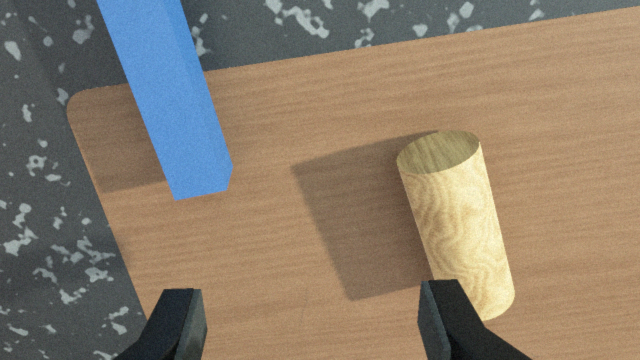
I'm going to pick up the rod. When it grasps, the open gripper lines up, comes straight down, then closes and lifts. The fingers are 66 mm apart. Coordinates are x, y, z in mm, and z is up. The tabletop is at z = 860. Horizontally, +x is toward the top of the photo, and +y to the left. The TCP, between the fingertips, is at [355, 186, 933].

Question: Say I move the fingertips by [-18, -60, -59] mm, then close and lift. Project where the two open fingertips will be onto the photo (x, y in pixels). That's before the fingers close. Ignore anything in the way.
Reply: [371, 243] and [523, 238]

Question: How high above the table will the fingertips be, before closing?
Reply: 14 mm

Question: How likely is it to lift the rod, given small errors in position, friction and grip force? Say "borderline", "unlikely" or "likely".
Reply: likely

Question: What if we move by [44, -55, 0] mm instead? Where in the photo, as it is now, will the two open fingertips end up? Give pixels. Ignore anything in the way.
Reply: [390, 179] and [631, 172]

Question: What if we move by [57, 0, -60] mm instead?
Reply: [215, 72] and [398, 67]

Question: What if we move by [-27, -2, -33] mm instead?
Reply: [230, 305] and [399, 299]

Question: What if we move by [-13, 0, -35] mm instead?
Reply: [223, 272] and [397, 266]

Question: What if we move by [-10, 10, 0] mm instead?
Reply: [174, 332] and [383, 325]

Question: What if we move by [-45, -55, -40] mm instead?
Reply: [363, 324] and [519, 319]

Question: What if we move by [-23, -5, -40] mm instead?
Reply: [241, 283] and [406, 277]
